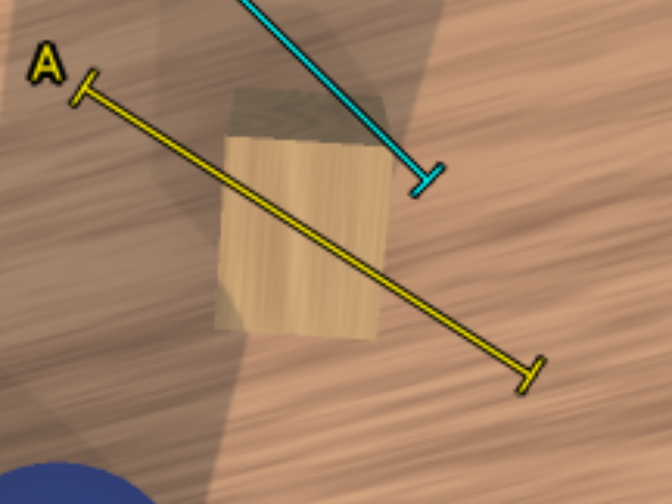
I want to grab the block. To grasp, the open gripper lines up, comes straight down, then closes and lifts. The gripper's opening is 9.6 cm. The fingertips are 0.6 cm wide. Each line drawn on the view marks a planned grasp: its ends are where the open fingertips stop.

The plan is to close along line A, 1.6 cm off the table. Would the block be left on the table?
No
